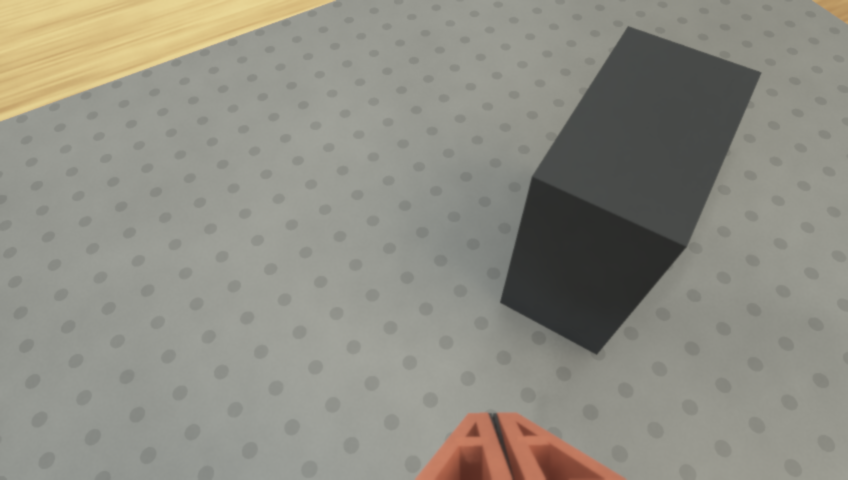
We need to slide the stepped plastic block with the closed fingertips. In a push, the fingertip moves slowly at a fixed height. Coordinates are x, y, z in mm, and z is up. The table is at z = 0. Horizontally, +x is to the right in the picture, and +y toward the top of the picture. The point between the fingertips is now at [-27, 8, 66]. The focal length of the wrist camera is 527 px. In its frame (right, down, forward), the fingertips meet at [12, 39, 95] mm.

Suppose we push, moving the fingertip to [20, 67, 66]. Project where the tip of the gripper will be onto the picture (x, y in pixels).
[678, 185]

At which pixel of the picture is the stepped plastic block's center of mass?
[619, 190]

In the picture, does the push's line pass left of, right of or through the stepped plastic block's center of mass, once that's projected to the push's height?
Right of it

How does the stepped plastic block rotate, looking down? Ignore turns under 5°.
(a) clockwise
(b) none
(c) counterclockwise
c

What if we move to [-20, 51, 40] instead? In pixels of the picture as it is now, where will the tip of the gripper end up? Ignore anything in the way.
[503, 295]

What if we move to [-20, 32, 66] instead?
[522, 332]

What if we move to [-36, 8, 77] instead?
[444, 448]

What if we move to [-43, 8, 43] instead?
[413, 473]

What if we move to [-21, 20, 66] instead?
[519, 390]

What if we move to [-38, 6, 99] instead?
[428, 439]
